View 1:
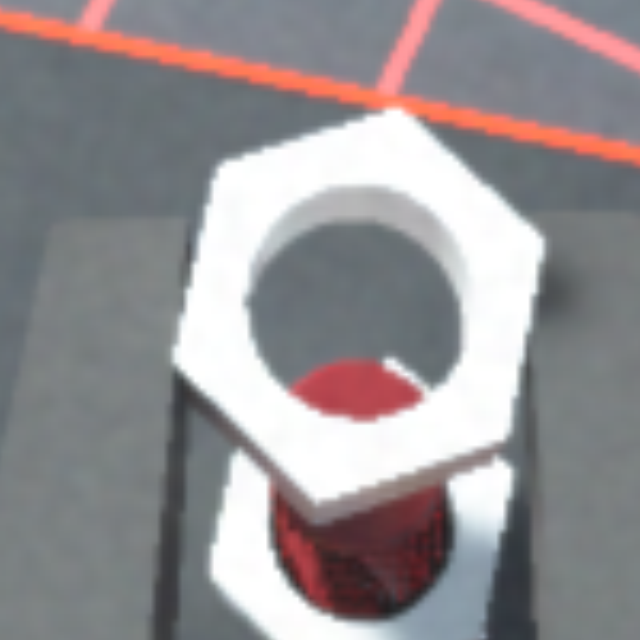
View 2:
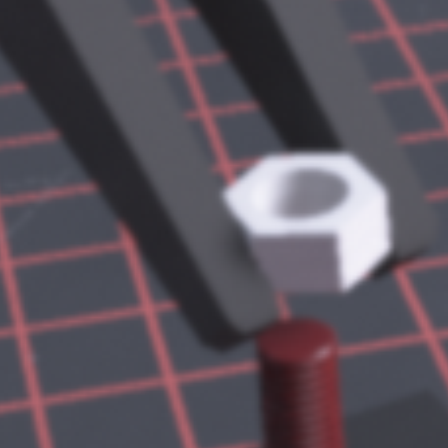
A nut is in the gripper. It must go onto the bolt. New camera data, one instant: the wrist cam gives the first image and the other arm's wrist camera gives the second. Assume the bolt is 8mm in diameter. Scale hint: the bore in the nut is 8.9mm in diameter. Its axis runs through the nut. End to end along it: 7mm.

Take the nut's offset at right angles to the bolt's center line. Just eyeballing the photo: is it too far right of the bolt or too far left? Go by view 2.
It's too far right.
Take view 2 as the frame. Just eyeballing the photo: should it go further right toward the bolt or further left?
It should go further left.
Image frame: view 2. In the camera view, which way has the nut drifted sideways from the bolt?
To the right
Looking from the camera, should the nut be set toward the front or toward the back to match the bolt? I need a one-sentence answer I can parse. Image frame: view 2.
It should be set toward the back.
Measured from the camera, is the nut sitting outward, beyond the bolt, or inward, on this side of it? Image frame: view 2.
Inward
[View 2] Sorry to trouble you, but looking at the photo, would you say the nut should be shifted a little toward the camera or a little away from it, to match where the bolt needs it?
away
